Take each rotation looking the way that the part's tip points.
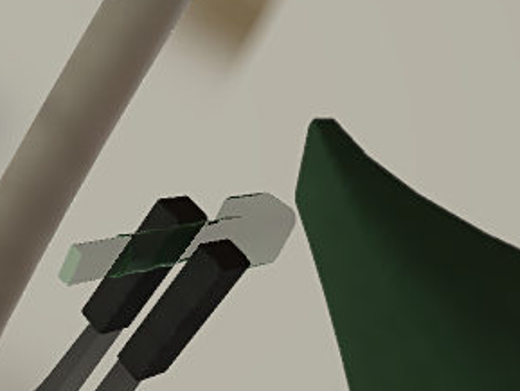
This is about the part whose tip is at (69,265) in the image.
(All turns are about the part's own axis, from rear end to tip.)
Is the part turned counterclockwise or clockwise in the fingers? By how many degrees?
clockwise, 10°

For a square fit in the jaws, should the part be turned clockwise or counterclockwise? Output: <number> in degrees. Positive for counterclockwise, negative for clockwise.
10
